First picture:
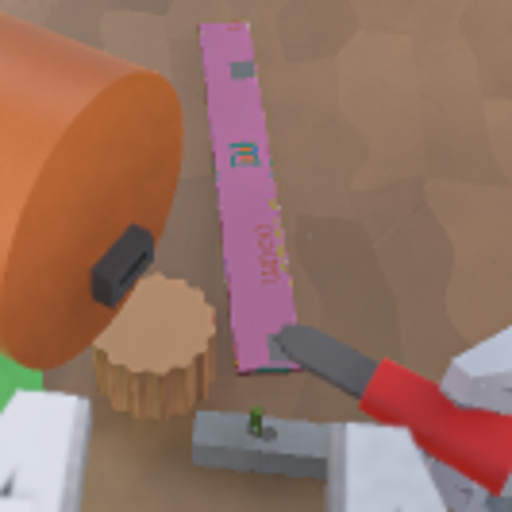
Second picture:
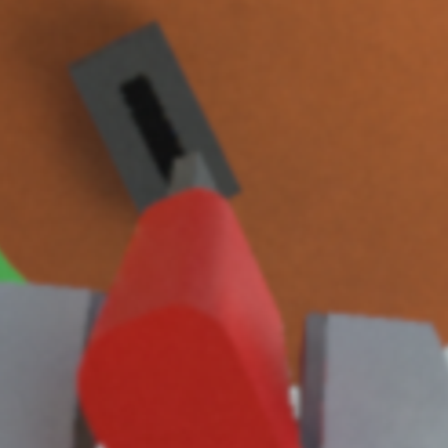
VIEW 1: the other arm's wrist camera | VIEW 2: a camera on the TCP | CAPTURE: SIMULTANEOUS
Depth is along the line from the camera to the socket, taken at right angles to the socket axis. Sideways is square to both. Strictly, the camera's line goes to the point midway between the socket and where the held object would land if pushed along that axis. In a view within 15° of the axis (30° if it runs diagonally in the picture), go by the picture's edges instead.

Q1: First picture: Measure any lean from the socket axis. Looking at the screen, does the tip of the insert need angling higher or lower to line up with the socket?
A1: Lower
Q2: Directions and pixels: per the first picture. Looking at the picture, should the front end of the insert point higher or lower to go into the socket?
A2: lower
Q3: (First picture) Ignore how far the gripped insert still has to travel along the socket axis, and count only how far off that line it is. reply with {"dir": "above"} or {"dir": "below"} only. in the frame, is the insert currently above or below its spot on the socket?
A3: {"dir": "above"}
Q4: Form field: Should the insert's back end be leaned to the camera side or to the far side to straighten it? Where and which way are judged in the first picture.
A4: The back end should be leaned 7° to the camera side.
